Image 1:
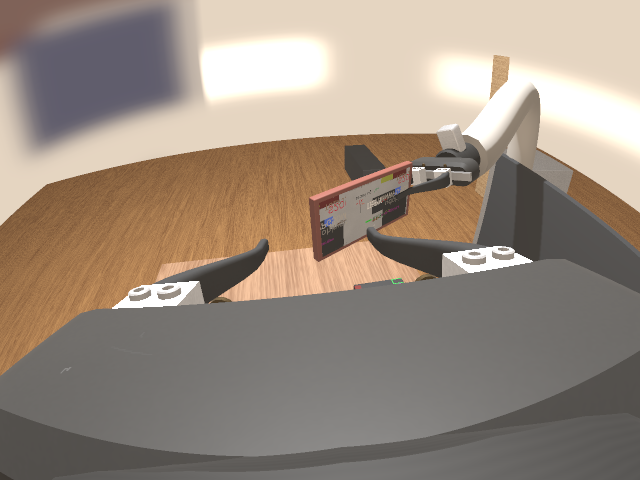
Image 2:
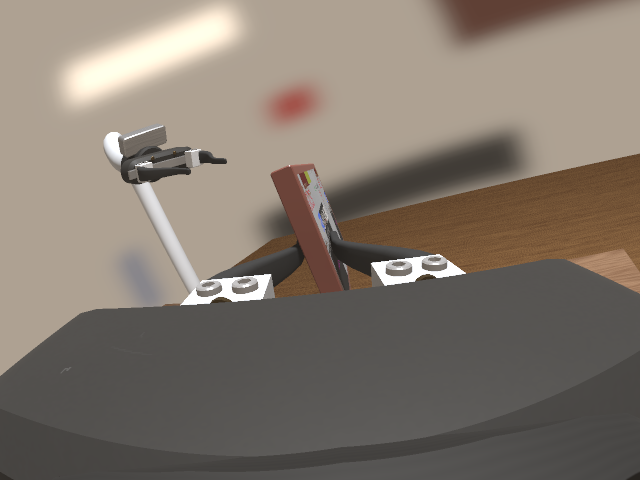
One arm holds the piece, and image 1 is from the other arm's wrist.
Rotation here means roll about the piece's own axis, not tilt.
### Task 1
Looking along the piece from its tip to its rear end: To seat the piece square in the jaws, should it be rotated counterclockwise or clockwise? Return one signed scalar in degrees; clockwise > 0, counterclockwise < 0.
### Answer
-16

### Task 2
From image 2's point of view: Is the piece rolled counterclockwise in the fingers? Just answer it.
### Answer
yes
